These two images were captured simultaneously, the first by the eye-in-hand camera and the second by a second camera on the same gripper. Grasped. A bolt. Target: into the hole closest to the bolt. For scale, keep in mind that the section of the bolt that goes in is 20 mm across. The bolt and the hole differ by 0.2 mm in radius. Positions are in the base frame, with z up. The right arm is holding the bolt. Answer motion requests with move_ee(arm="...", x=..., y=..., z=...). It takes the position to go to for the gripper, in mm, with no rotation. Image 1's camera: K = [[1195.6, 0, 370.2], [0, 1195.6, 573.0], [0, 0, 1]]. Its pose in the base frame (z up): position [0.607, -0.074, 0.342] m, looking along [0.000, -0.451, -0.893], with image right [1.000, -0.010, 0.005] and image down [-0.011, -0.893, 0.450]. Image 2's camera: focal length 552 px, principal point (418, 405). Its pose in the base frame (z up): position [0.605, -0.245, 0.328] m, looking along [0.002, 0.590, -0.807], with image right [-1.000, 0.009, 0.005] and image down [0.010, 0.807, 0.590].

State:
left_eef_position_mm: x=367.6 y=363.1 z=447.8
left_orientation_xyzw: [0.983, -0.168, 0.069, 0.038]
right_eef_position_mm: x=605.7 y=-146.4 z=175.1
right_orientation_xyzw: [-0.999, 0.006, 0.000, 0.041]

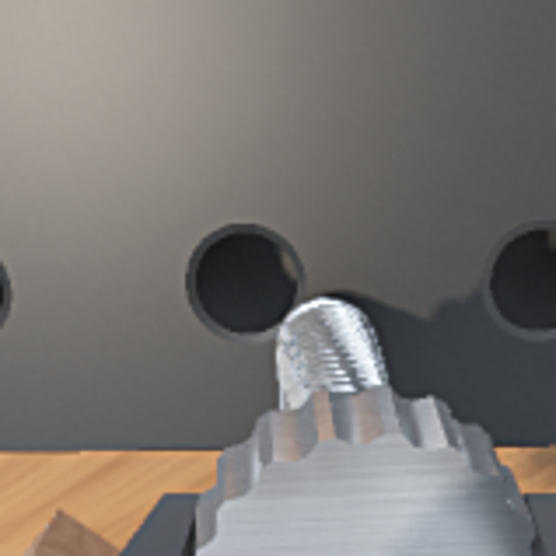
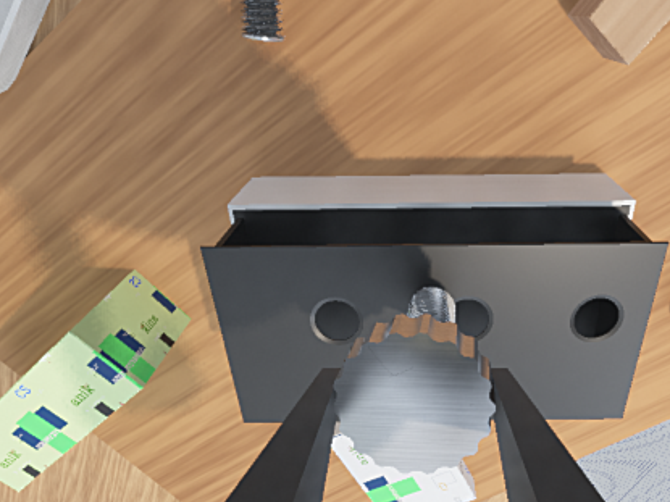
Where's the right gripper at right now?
x=605.7 y=-146.4 z=175.1
